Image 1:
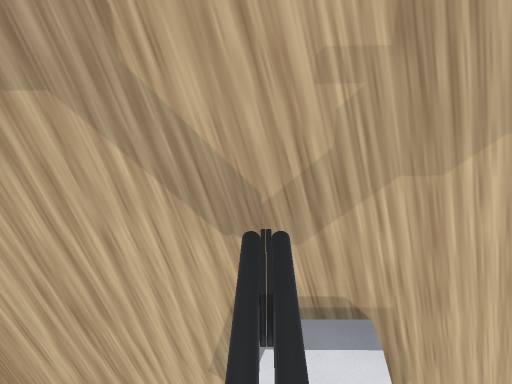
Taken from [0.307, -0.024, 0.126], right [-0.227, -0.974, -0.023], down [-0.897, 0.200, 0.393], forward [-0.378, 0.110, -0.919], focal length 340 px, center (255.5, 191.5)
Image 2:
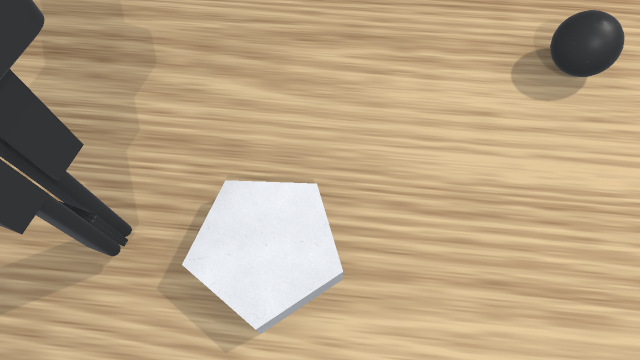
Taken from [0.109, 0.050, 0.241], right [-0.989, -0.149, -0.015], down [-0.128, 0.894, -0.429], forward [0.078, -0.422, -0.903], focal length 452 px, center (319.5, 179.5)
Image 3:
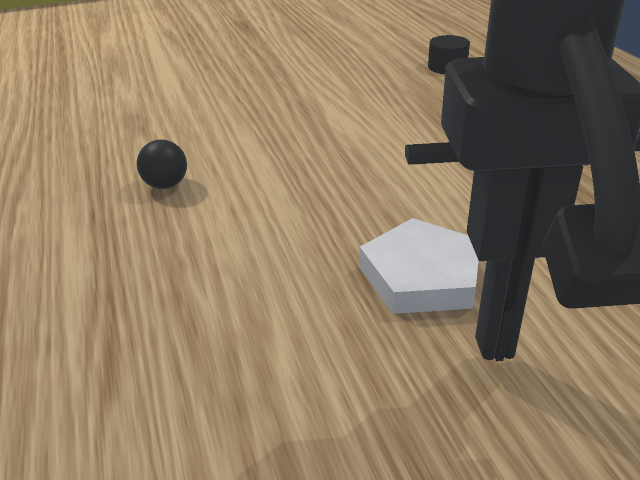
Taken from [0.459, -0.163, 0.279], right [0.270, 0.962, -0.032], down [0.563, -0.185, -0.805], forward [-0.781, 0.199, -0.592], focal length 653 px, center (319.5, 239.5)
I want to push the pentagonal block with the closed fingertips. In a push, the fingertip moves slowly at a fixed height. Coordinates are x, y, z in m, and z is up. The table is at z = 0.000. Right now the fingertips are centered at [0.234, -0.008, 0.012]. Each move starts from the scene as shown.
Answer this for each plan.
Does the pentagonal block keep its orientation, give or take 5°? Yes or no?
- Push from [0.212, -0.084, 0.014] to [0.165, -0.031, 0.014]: Yes
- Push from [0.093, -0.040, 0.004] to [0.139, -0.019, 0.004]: Yes
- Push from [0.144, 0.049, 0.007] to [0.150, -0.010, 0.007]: Yes
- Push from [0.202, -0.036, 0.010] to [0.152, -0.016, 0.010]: Yes
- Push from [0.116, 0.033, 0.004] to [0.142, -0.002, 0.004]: Yes
